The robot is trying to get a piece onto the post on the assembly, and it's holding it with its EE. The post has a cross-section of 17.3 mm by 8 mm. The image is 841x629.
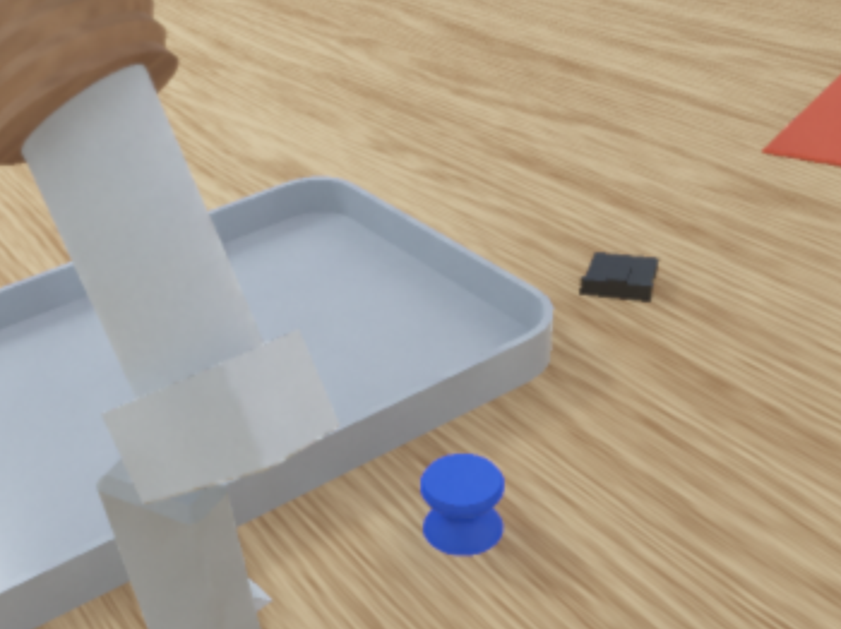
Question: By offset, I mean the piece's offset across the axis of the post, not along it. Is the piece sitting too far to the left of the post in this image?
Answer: No
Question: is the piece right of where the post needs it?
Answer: yes
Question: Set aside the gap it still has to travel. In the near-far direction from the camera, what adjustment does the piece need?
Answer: Move it farther from the camera.
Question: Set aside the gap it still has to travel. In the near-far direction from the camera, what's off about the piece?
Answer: It's too near the camera.
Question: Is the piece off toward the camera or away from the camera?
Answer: toward the camera
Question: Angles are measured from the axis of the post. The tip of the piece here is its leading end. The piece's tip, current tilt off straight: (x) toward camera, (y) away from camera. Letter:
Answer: x
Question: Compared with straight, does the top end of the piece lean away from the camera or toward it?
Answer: away
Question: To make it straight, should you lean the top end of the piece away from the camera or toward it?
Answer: toward
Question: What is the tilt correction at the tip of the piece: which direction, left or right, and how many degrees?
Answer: Left, 10°
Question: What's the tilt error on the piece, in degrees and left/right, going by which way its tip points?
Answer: 10° right
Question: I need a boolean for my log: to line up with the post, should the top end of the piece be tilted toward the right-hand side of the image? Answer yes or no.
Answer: yes
